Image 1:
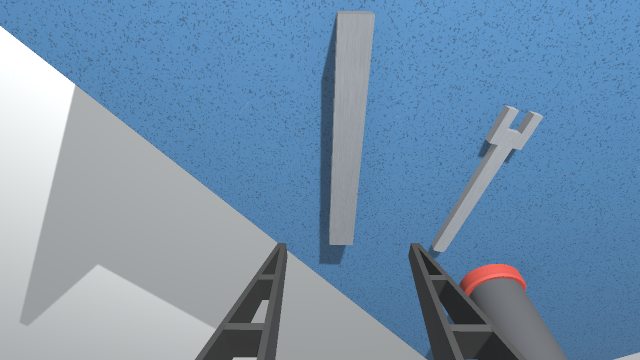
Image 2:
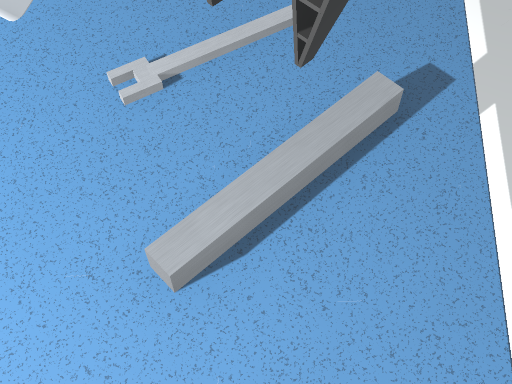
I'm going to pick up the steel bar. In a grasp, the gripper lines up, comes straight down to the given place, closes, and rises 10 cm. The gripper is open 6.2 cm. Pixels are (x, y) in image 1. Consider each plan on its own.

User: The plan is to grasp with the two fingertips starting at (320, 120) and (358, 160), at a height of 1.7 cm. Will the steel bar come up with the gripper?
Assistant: No.

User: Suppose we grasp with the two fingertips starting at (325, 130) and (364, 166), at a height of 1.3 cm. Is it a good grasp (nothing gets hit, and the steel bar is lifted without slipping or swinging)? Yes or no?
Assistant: No
